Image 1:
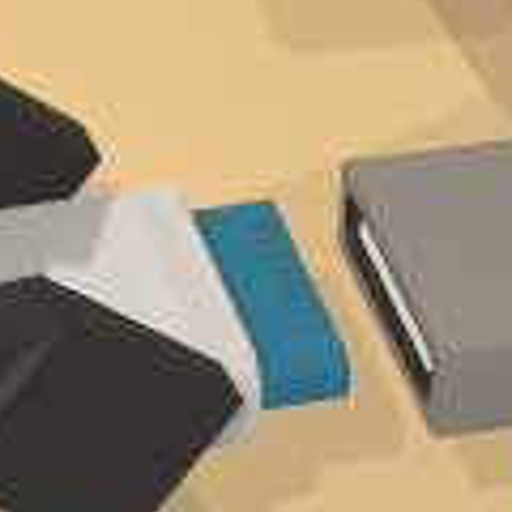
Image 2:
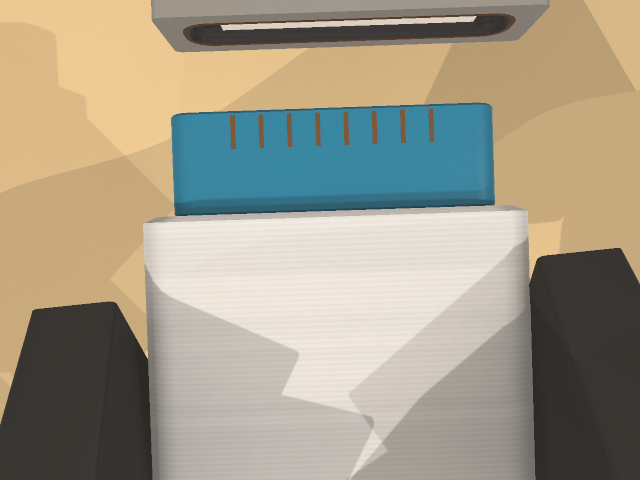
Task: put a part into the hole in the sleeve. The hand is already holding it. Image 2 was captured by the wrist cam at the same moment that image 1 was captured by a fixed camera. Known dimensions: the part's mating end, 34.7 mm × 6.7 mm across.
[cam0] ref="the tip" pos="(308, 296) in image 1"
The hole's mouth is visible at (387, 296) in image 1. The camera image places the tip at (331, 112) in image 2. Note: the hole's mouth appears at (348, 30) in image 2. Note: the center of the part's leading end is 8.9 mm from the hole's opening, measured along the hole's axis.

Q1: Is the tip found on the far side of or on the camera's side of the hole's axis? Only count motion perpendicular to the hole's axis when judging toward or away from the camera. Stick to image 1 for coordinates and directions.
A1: Far side

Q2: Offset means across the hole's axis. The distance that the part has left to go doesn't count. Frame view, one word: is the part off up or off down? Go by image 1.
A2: up

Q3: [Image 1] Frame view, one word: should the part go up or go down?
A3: down

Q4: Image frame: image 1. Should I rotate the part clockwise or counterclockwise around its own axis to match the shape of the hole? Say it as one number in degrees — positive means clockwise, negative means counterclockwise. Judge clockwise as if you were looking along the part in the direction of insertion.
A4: 0

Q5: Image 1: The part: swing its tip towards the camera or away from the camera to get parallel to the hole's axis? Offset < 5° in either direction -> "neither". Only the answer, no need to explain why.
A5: neither

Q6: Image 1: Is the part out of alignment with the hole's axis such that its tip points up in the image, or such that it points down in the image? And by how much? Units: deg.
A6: 1° up

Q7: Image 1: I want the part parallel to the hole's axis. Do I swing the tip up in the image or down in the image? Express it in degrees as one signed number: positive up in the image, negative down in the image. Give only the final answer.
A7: -1

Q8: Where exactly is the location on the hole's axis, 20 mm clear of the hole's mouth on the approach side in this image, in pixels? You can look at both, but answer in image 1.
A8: (221, 318)

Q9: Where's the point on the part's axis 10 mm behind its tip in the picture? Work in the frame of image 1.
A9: (225, 308)

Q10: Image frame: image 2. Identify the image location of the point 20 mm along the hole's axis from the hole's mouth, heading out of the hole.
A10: (354, 212)

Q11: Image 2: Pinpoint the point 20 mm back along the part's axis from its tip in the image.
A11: (337, 294)

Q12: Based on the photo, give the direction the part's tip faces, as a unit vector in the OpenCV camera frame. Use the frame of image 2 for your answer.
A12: [-0.03, -1.00, -0.02]

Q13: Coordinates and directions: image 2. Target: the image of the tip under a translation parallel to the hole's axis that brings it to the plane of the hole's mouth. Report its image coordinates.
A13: (328, 31)

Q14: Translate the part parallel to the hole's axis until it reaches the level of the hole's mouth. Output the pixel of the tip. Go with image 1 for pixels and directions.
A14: (382, 286)
